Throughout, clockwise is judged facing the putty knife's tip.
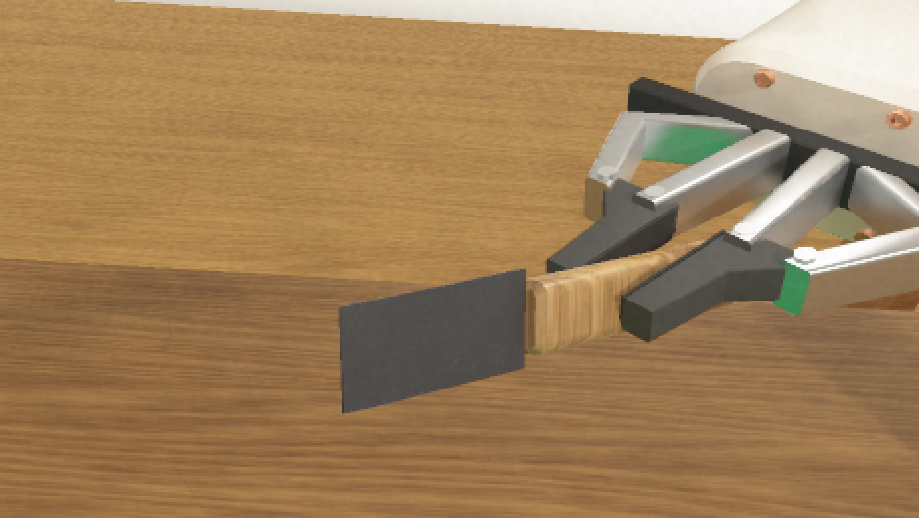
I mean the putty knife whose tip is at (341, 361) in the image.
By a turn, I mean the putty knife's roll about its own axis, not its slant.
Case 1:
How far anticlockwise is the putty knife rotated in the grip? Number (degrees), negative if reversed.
21
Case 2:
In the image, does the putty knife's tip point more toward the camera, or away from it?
Toward
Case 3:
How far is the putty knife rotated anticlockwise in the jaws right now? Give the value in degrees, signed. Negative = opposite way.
21
